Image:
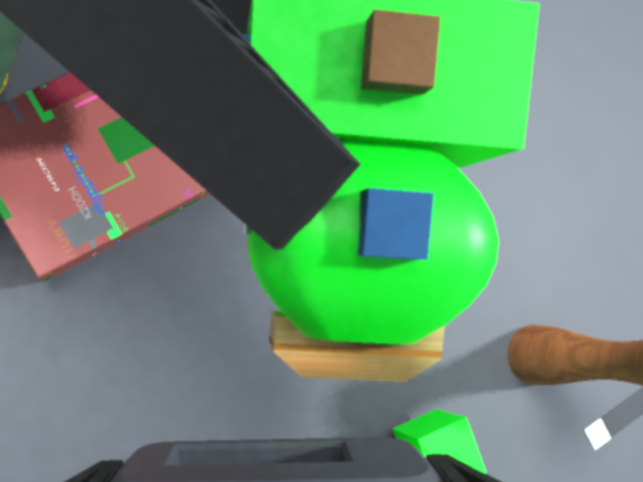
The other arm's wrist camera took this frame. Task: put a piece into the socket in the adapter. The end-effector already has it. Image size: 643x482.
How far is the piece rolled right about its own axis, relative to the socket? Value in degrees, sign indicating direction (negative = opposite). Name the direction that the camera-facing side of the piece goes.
5
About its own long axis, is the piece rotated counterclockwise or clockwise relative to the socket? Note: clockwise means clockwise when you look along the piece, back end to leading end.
Counterclockwise
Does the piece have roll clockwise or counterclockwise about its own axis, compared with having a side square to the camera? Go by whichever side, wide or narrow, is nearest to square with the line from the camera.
Counterclockwise
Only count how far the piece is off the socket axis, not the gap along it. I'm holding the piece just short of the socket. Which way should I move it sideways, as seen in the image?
Left.
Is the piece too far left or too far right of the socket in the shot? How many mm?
Right, 16.6 mm
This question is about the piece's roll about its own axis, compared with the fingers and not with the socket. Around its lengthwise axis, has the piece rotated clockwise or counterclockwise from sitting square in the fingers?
Counterclockwise
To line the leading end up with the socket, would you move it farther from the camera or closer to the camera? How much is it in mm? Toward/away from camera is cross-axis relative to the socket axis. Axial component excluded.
4.1 mm closer
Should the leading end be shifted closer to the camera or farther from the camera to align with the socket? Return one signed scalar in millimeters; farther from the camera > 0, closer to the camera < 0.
-4.1
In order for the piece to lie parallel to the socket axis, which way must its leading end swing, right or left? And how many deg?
5° right
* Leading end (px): (350, 376)
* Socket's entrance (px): (259, 452)
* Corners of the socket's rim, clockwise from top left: (178, 445), (340, 442), (347, 459), (170, 463)
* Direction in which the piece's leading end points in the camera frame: [-0.06, 0.99, 0.12]
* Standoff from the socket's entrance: 12.8 mm
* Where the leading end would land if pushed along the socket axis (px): (351, 444)
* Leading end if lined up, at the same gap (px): (257, 381)
